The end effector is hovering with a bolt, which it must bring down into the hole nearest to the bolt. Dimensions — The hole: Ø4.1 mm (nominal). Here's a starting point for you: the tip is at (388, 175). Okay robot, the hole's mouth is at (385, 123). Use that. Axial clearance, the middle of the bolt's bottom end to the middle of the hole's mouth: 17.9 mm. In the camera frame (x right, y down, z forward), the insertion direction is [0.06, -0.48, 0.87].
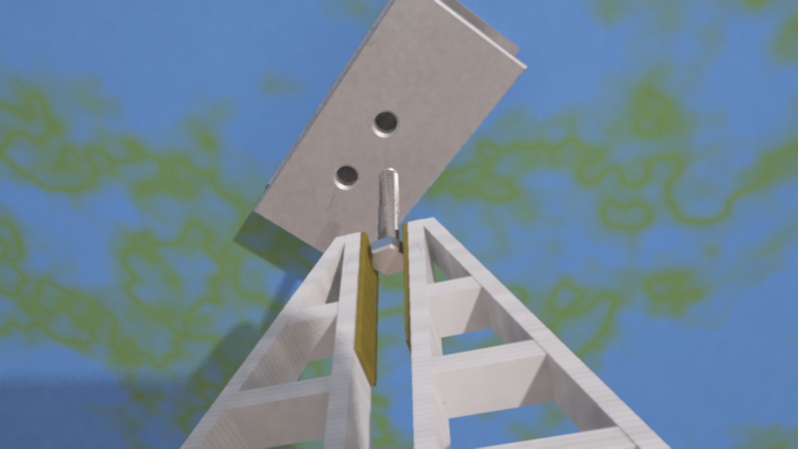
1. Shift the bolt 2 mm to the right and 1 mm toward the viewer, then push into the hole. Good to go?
No. That move goes the wrong way. Swing the bolt's back end 6 degrees to the left and 7 degrees toward the viewer, pivoting on its tip. Shift the bolt 2 mm to the left and 1 mm toward the viewer. Then guide it straight in.
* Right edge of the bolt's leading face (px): (398, 177)
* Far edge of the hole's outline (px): (383, 134)
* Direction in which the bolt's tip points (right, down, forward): [-0.01, -0.61, 0.79]
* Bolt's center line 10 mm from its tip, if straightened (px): (383, 206)
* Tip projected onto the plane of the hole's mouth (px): (396, 133)
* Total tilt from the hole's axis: 9 degrees
